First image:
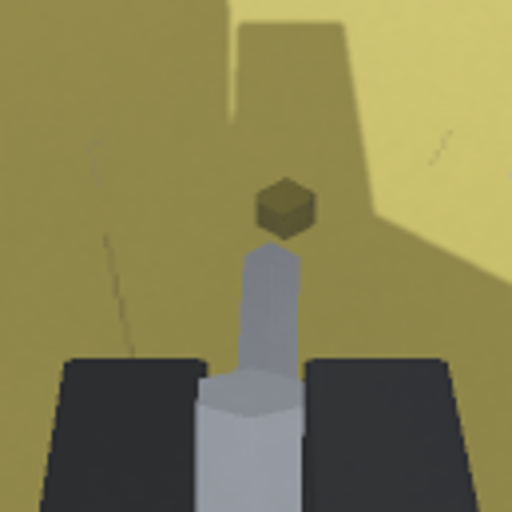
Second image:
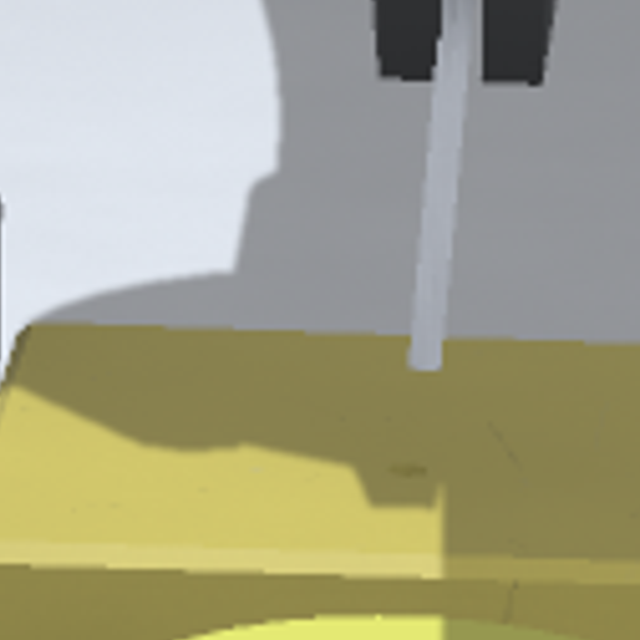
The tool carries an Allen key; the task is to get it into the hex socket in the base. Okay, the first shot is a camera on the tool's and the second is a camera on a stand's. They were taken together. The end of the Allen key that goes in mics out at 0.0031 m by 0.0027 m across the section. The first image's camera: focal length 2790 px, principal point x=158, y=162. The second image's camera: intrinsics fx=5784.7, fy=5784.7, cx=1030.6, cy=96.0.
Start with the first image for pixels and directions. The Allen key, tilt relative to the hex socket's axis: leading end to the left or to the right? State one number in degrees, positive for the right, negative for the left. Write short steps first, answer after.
Leading end at x=271, y=269
20 mm back along its center line: x=265, y=445
If it were straight, that would be at x=289, y=445
The difference has a component of 24.0 px to the left
At about 23.57 px/mm, that's 24.0 / 23.57 = 1.0 mm
Its back end leans asin(1.0 / 20) = 3° that way, so its leading end points to the right
=> 3

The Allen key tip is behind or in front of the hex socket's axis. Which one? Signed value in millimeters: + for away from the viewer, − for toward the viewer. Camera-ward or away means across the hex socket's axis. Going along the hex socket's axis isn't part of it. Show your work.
The first image: leading end at x=271, y=269, hex socket at x=285, y=209
The second image: leading end at x=424, y=367, hex socket at x=407, y=470
Let g be the gap along the axis, d the offset away from the first image's camera, and s the offset to the right in the first image
s ≈ -1.1 mm
In the first image it looks 2.9 mm out along the axis: 0.36 g + 0.93 d + 0.01 s = 2.9
In the second image it looks 8.7 mm out along the axis: 0.95 g + 0.3 d - 0.03 s = 8.7
Solving: g = 9.3 mm, d = -0.5 mm
=> -0.5

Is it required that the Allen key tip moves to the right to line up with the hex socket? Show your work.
Leading end at x=271, y=269, hex socket at x=285, y=209
Gap along the axis ≈ 9.3 mm
Pushed straight in, it lands at x=264, y=203
Its miss has a component of 20.3 px to the left
Scale that way ≈ 19.13 px/mm
Offset = 20.3 / 19.13 = 1.1 mm
=> yes
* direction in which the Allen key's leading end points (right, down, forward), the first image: [0.05, -0.34, 0.94]
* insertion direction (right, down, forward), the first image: [0.00, -0.34, 0.94]
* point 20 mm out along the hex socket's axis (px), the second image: x=415, y=243
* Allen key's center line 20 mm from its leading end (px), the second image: x=445, y=138
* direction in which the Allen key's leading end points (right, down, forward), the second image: [-0.11, 0.97, 0.23]
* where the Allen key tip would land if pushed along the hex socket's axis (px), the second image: x=420, y=471
